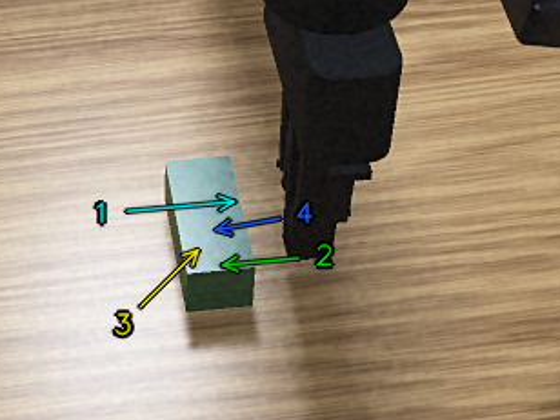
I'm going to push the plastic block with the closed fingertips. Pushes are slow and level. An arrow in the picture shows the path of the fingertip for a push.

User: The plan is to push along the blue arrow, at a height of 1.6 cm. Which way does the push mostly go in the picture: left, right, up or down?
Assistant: left

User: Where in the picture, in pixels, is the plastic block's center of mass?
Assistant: (208, 232)

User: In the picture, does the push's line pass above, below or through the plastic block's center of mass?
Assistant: Through it

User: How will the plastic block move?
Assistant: It slides along with almost no turn.
